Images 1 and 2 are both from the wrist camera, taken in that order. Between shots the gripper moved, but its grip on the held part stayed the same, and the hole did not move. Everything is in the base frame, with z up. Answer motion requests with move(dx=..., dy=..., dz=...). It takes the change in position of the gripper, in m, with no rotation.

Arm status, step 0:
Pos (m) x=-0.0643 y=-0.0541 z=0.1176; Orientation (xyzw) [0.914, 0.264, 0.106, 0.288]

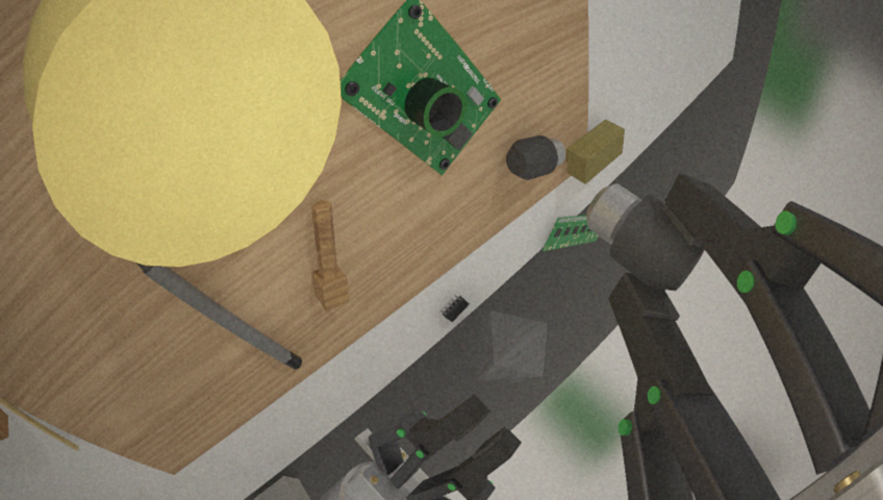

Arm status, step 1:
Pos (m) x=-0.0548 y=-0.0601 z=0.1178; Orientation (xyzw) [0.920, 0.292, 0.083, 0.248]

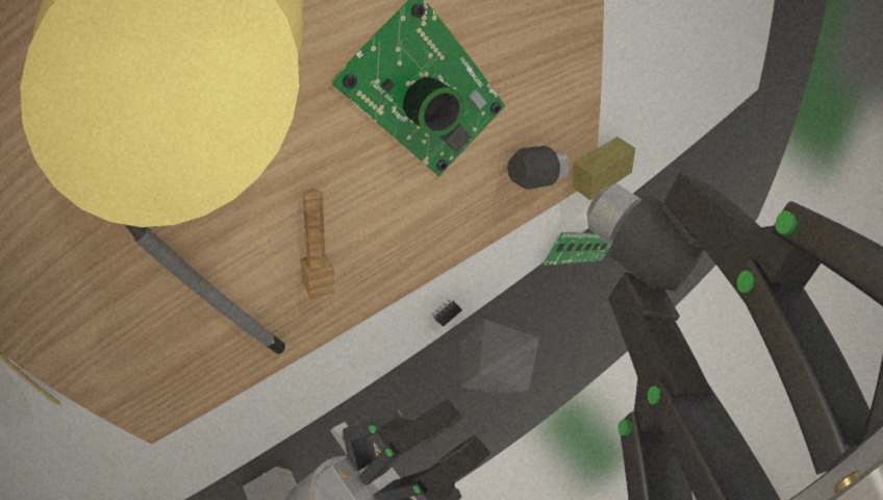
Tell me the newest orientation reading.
[0.920, 0.292, 0.083, 0.248]
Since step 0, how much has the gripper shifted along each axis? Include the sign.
x=0.0095 y=-0.0060 z=0.0002
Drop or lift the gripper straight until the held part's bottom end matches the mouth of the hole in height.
move(dx=0.0000, dy=0.0000, dz=-0.0765)
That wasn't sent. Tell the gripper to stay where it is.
move(dx=0.0000, dy=0.0000, dz=0.0000)
